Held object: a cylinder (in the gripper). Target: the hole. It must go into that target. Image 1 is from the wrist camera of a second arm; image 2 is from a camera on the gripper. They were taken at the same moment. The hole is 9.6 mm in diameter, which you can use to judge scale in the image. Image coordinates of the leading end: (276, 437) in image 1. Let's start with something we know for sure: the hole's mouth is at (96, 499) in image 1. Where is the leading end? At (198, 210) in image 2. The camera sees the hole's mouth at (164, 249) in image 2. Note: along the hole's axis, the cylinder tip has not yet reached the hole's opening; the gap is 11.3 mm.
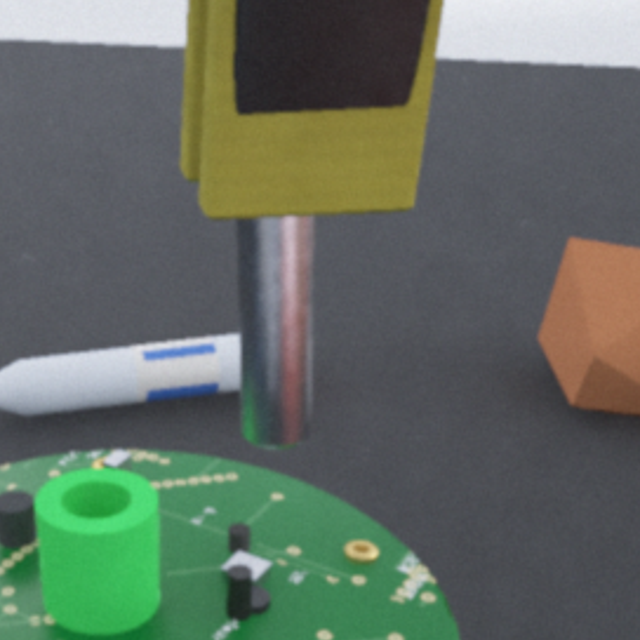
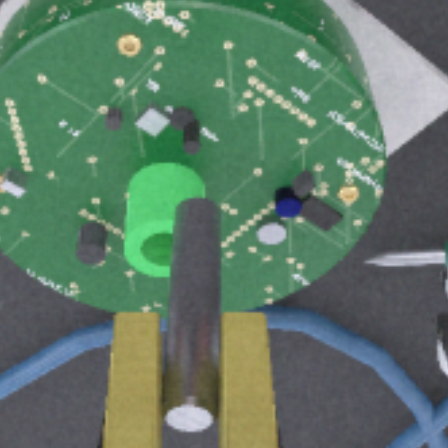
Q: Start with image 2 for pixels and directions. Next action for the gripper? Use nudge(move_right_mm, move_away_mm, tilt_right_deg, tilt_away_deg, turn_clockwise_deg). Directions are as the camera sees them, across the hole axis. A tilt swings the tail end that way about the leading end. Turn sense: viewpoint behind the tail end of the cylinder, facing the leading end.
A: nudge(-6.0, 22.0, 2, -2, 0)
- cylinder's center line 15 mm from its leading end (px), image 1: (275, 321)
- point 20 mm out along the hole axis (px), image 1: (89, 363)
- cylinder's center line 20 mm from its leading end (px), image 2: (194, 306)
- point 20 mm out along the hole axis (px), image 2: (162, 333)
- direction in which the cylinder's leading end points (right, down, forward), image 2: [0.04, -0.63, 0.77]
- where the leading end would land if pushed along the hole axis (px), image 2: (197, 165)
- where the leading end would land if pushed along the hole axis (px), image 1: (272, 515)
